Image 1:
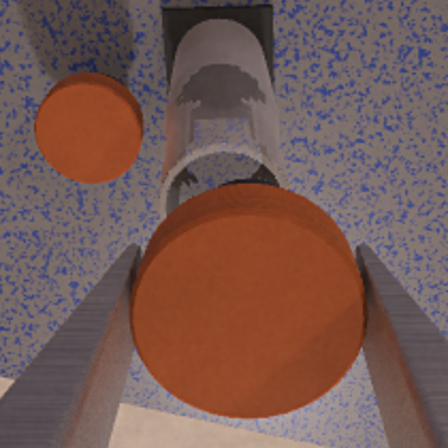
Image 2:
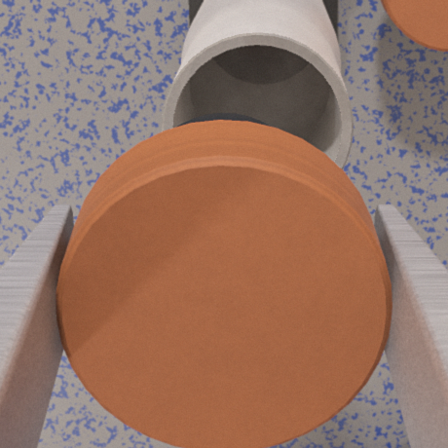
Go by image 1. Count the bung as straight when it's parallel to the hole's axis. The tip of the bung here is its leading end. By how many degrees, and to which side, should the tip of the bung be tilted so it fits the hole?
2° to the left

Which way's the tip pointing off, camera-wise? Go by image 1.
Away from the camera.

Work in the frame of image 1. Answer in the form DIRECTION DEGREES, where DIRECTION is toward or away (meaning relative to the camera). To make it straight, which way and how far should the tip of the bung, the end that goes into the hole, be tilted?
toward 5

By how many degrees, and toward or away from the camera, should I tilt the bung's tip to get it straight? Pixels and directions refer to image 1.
5 degrees, toward the camera.

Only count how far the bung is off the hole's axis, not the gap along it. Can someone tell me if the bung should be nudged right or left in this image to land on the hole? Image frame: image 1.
It should be nudged left.

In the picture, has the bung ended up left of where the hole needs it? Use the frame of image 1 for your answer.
No

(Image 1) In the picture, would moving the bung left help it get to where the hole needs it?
Yes

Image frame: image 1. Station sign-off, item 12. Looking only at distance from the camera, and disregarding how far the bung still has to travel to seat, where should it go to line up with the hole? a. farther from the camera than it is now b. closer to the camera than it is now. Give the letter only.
a
